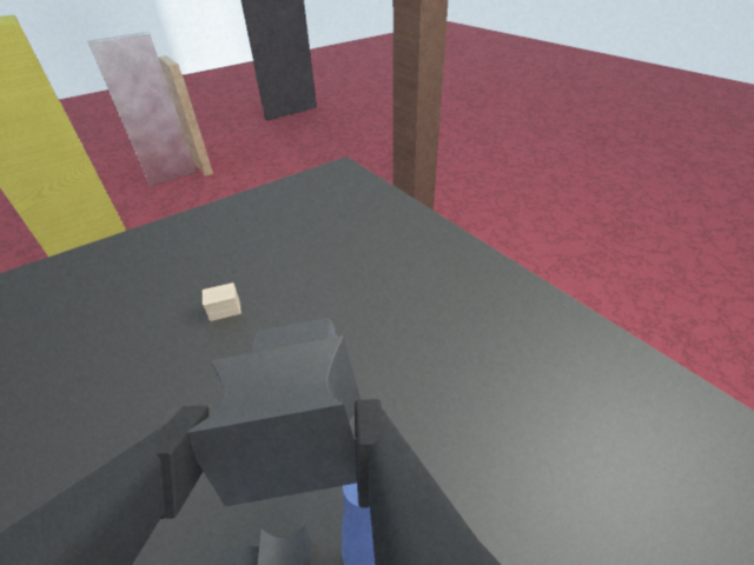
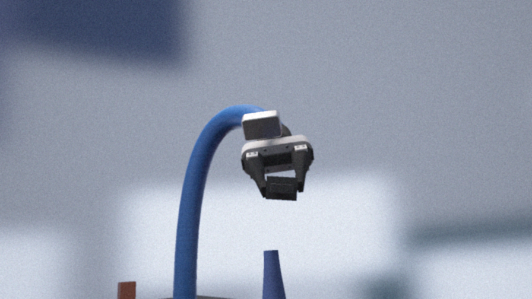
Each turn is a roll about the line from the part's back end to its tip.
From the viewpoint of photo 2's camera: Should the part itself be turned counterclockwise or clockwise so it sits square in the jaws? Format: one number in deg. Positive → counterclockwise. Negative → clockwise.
11
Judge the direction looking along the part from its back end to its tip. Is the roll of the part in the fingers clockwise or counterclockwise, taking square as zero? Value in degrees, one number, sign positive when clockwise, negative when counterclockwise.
-11
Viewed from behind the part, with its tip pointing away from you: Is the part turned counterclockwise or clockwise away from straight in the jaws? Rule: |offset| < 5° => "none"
counterclockwise
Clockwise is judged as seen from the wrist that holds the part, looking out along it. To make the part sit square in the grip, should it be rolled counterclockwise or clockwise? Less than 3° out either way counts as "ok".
clockwise
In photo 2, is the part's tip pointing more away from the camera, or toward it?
toward
